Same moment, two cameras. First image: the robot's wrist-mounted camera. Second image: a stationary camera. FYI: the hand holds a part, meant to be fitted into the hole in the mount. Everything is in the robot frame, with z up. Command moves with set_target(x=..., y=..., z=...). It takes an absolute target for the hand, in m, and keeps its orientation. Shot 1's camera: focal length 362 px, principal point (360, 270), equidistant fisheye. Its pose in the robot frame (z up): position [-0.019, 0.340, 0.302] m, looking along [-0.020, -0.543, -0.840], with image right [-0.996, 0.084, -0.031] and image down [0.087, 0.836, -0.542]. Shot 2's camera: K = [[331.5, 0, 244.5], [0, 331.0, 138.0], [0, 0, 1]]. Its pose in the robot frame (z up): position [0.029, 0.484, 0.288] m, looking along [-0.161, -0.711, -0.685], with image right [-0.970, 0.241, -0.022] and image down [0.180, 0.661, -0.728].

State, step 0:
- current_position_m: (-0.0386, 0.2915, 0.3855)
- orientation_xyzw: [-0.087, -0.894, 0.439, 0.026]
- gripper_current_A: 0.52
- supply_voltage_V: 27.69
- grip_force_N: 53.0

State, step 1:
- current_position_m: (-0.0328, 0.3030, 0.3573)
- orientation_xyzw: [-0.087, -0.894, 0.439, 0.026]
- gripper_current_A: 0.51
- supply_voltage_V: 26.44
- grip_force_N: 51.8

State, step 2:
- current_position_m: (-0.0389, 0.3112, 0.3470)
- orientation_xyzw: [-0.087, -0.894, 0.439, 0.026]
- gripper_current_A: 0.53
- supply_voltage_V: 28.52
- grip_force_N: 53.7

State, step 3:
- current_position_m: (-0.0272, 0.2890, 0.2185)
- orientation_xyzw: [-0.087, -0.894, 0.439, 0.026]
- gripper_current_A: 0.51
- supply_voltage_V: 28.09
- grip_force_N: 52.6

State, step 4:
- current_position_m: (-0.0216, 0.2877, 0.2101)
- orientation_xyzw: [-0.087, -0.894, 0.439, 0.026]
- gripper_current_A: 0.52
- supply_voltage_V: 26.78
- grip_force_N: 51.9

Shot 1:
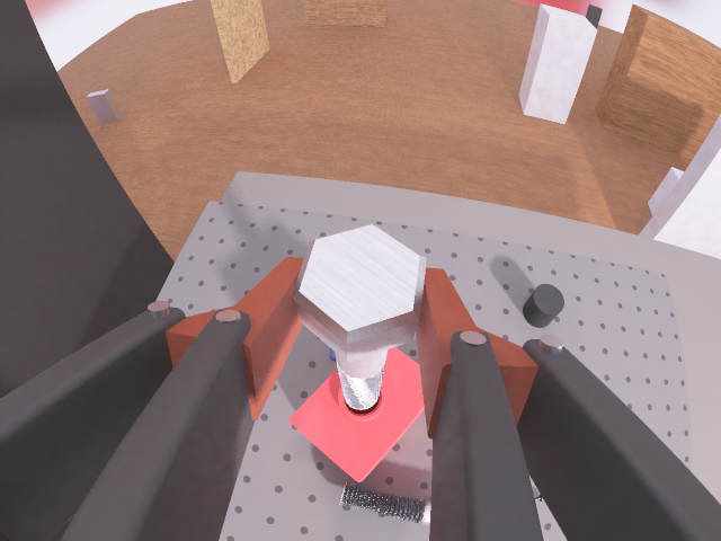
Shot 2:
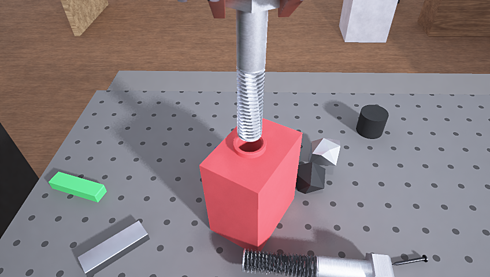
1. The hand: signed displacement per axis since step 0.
(0.0170, -0.0038, -0.1754)

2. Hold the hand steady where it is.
set_target(x=-0.0216, y=0.2877, z=0.2101)

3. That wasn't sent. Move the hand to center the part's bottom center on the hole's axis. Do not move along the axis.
set_target(x=-0.0216, y=0.2879, z=0.2101)
